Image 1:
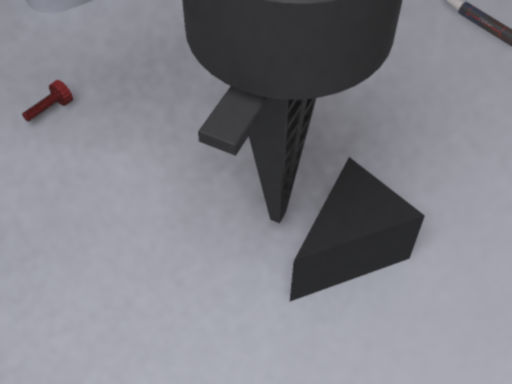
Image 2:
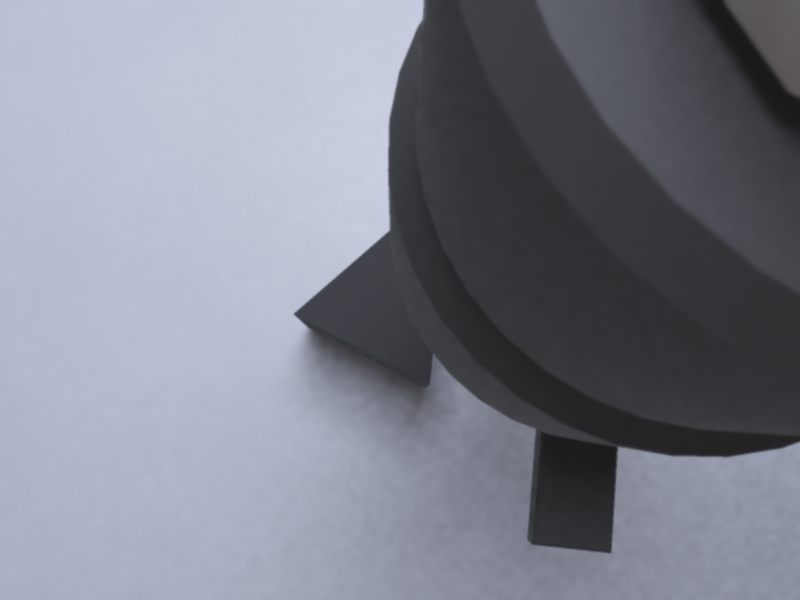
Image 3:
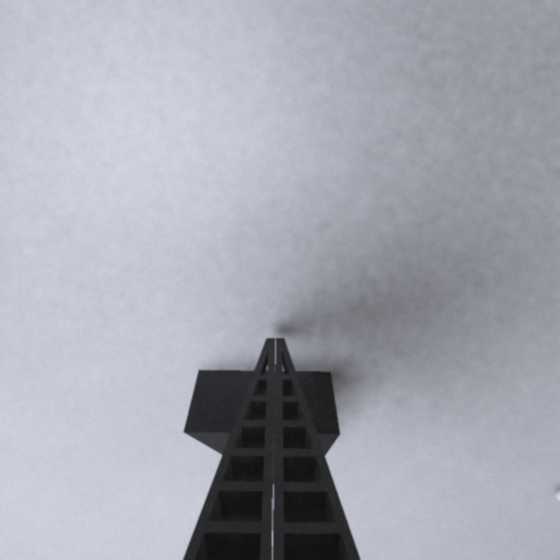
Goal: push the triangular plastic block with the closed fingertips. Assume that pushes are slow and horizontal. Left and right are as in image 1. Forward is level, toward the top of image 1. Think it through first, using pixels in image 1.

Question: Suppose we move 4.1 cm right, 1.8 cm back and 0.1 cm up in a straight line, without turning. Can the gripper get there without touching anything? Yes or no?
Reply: Path of the gripper's tip: [278, 215] to [366, 245]
Height above the table: 0.8 cm to 0.9 cm
After 1.9 cm, a finger hits the triangular plastic block at [330, 191].
Answer: No
